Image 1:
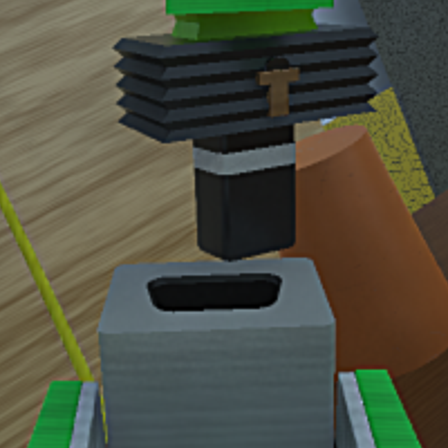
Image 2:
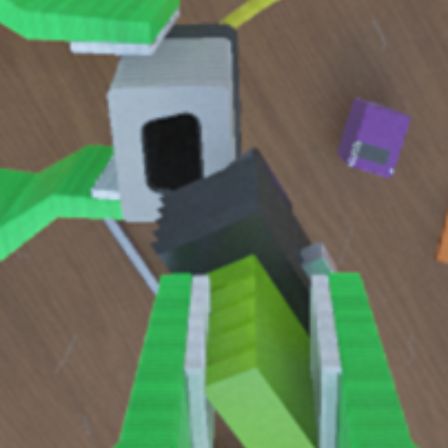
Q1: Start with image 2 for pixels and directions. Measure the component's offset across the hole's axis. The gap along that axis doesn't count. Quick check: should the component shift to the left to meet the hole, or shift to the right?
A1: It should shift to the left.

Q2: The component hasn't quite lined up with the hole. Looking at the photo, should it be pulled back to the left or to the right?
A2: It should be pulled back to the left.

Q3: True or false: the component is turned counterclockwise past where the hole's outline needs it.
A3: True

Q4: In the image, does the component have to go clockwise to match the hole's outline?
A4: Yes.

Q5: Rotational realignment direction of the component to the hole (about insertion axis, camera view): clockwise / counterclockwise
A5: clockwise

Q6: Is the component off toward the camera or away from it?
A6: away

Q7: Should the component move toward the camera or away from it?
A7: toward

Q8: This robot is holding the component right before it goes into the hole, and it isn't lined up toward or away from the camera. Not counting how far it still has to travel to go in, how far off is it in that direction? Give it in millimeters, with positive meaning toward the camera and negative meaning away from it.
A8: -5 mm
